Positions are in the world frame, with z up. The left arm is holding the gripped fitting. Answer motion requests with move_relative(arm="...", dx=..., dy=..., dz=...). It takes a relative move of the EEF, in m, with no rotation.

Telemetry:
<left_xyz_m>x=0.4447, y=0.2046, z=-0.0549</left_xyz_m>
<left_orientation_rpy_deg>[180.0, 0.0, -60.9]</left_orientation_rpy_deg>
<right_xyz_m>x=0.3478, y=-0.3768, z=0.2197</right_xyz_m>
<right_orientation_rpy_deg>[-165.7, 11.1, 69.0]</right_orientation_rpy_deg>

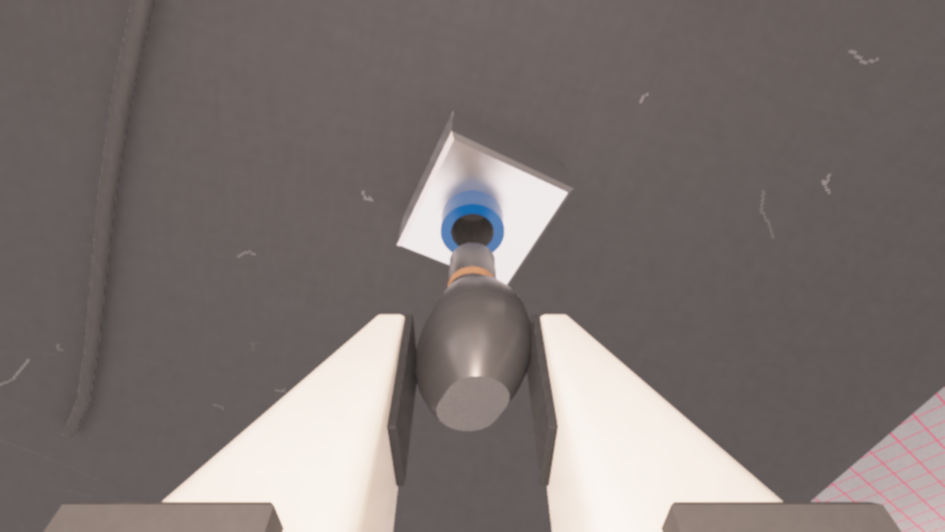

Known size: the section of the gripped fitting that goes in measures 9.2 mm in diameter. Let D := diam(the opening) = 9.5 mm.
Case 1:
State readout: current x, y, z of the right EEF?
x=0.3478, y=-0.3768, z=0.2197
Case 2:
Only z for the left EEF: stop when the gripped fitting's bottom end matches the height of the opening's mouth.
move_relative(arm="left", dx=0.0000, dy=0.0000, dz=-0.0109)
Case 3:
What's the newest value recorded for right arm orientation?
[-165.7, 11.1, 69.0]
